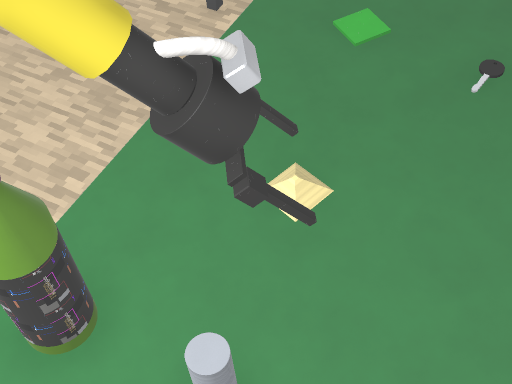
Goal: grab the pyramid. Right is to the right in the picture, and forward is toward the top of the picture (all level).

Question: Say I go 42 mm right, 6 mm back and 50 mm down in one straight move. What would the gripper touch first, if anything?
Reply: The table
